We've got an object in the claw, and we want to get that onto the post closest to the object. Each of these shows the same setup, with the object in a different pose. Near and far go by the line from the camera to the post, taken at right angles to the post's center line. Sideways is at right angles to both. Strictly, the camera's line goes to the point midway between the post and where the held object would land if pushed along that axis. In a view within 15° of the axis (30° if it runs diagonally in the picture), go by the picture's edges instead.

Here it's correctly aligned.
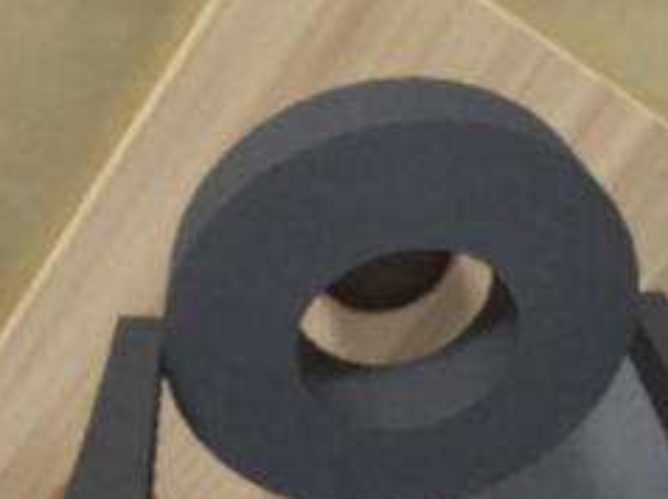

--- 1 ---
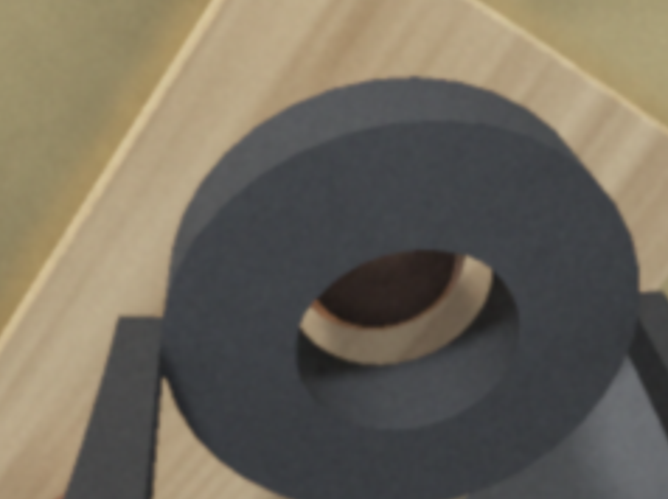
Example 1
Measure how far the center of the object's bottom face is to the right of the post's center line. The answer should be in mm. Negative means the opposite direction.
0.7
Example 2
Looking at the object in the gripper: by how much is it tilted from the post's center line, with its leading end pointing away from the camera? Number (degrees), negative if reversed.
-0.2
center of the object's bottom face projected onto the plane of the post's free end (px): (386, 263)
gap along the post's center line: 5.4 mm

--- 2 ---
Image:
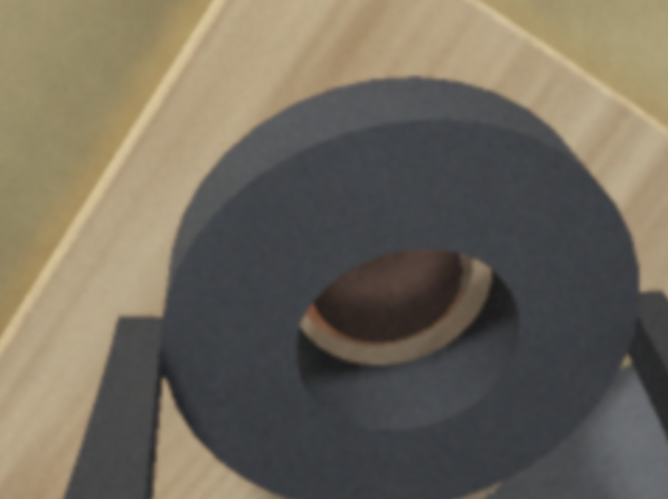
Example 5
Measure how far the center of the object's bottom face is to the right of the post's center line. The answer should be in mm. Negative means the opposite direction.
0.5
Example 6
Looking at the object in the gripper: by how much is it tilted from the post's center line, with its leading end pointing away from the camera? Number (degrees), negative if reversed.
0.0
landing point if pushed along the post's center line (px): (391, 280)
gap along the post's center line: 0.8 mm

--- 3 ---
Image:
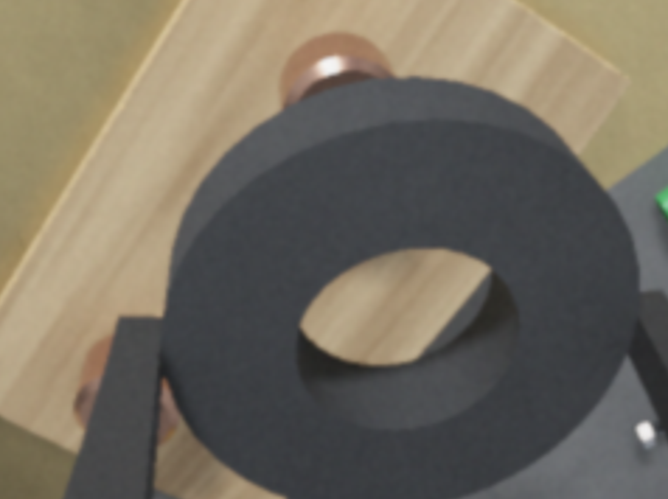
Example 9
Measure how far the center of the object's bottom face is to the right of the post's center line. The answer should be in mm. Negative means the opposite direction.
-0.5
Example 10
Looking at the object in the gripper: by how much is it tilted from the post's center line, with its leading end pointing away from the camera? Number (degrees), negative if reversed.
0.0
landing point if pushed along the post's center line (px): (344, 121)
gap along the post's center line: 59.1 mm

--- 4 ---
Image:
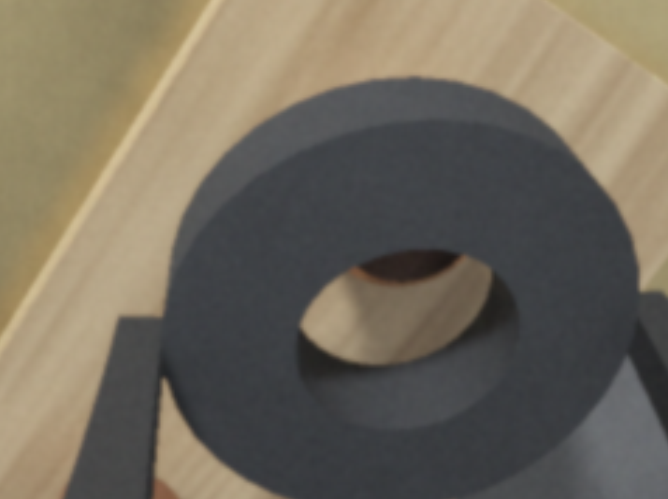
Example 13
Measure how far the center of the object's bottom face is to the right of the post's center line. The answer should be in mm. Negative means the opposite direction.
-5.6
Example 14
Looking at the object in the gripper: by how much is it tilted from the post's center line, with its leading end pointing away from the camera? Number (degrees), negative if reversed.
-0.8
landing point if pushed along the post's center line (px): (381, 254)
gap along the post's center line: 8.5 mm
